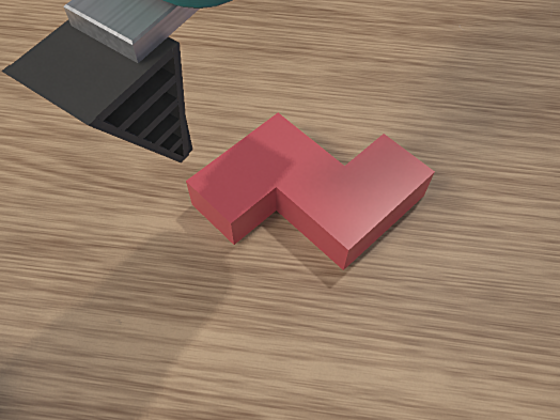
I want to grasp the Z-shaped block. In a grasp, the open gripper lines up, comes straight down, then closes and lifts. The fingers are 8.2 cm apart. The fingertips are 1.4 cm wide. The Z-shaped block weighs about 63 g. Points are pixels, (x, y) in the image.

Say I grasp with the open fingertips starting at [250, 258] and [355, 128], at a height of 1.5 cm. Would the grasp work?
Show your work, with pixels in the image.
Way in: clear.
The fingers overlap it by 0.4 cm from their tips.
Width at the pads: 3.1 cm
Once gripped, the pads press on it about 10° from head-on.
Weight: about 63 g
Center of mass: [309, 188], 0.1 cm horizontally from the middle of where it's gripped
The pads can hold that.
Answer: Yes
